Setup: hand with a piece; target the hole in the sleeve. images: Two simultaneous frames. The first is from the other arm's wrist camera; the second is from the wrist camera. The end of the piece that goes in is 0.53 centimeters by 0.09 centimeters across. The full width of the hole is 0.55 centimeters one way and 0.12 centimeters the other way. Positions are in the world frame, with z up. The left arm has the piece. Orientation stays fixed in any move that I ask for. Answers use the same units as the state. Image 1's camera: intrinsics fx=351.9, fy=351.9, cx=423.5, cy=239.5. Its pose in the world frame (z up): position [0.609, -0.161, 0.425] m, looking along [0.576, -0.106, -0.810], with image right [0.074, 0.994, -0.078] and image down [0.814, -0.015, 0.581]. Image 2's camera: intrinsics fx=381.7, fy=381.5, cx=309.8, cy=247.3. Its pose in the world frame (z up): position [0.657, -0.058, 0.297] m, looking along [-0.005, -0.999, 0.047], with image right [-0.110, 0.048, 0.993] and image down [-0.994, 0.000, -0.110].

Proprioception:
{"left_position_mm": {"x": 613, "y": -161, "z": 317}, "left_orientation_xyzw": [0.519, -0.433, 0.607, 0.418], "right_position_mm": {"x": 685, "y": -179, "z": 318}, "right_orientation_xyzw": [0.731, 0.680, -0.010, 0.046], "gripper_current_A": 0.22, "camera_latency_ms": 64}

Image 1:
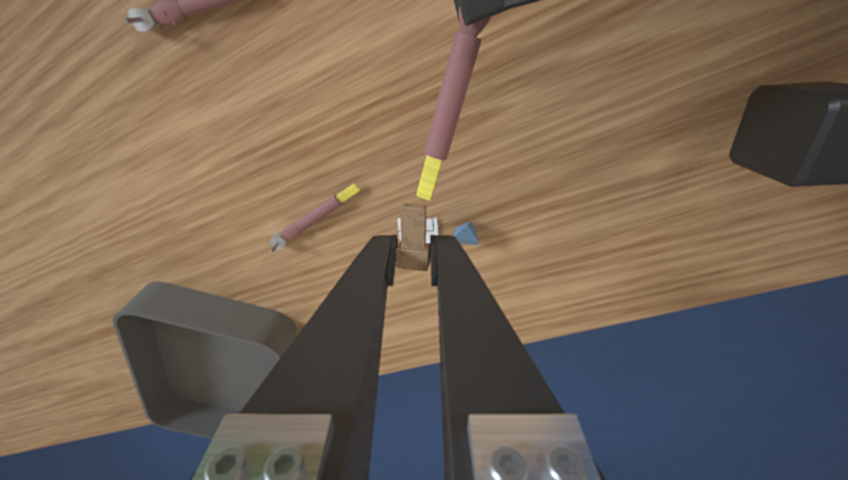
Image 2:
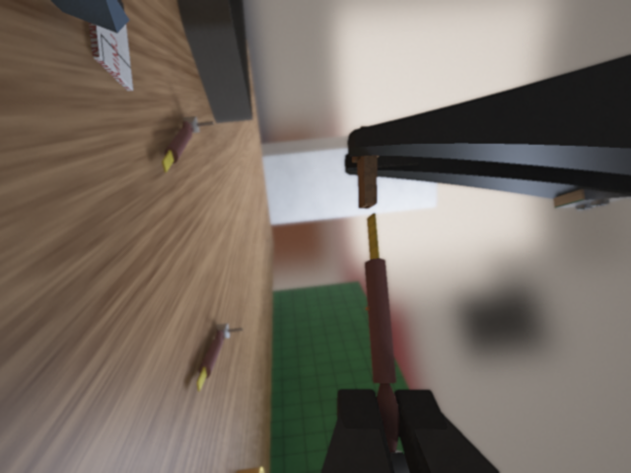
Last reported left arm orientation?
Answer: [0.519, -0.433, 0.607, 0.418]
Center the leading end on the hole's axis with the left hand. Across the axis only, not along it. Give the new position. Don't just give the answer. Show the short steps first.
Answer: Now at {"x": 613, "y": -161, "z": 317}
Move by {"x": 0, "y": -3, "z": 0}
x: 613 + 0 = 613
y: -161 - 3 = -164
z: 317 + 0 = 317
=> {"x": 613, "y": -164, "z": 317}
